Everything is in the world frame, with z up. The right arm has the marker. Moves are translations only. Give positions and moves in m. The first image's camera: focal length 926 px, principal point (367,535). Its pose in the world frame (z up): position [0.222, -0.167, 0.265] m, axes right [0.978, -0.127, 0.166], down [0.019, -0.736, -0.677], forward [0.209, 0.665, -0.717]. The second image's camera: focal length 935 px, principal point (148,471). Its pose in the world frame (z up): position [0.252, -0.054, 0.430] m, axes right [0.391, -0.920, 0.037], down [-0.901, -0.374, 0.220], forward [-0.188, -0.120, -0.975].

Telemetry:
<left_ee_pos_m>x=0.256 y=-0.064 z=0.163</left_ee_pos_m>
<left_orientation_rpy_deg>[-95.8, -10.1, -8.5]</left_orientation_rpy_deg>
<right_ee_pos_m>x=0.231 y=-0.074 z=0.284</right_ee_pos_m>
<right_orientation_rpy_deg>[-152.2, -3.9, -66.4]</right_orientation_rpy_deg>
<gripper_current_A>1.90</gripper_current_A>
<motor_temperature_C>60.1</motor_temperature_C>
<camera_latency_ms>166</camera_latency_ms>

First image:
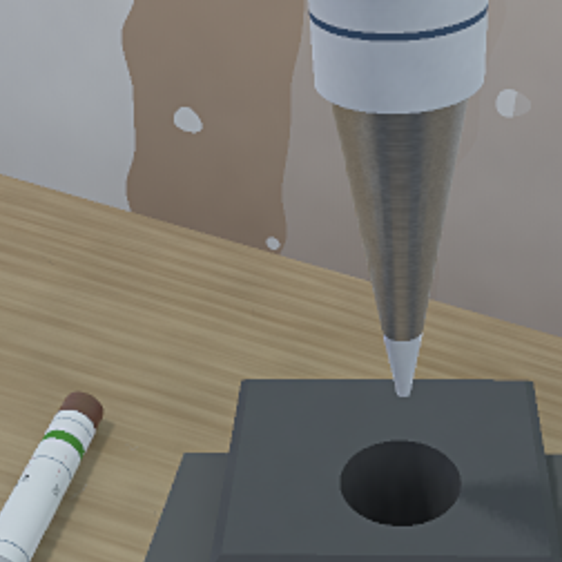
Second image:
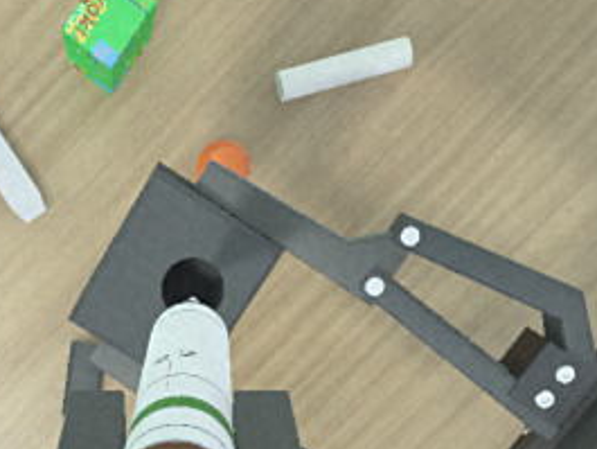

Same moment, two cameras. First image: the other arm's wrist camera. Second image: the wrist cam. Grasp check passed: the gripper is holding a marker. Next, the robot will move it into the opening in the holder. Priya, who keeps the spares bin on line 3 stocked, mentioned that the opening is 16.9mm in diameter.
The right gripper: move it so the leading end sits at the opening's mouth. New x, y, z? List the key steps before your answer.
Now at x=0.231 y=-0.074 z=0.284
Move by x=0.003 y=0.000 z=-0.015
x: 0.231 + 0.003 = 0.234
y: -0.074 + 0.000 = -0.074
z: 0.284 - 0.015 = 0.269
=> x=0.234 y=-0.074 z=0.269
